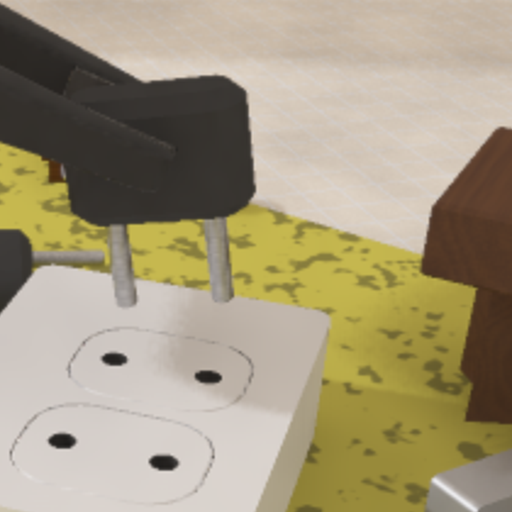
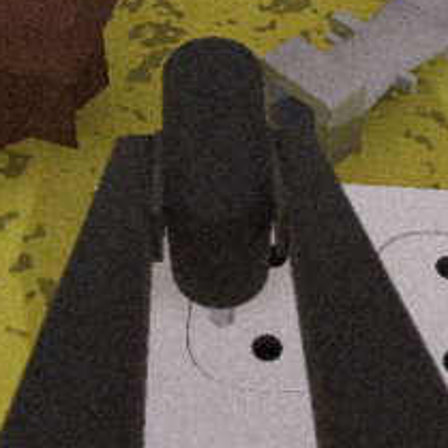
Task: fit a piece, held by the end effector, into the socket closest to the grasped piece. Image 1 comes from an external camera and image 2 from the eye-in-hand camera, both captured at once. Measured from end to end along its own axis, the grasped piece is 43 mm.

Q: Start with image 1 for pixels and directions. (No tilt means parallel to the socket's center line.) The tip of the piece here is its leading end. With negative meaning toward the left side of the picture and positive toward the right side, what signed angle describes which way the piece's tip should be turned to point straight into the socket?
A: -10.5°

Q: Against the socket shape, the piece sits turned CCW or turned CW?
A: CCW

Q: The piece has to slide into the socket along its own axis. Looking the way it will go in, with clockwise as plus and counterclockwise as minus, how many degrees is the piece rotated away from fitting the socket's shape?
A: -7.5°

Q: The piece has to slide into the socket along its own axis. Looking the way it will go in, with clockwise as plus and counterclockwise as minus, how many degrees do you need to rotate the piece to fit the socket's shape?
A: +7.5°

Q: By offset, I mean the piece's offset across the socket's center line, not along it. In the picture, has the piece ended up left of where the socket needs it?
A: No

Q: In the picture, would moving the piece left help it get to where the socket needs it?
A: Yes

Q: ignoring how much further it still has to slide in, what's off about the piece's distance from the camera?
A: it's too far

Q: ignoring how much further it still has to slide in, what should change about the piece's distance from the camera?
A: make it closer
